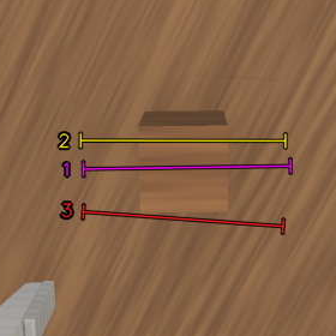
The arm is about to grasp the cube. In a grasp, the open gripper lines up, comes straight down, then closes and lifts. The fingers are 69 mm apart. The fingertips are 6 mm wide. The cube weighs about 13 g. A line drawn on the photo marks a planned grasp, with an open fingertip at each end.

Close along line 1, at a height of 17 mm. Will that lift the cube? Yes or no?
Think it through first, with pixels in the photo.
Open fingertips: (83, 169) and (290, 166)
Way in: clear.
The fingers overlap it by 11 mm from their tips.
Width at the pads: 27 mm
Once gripped, the pads press on it head-on.
Weight: about 13 g
Center of mass: (184, 158), 2 mm horizontally from the middle of where it's gripped
The pads can hold that.
Answer: Yes
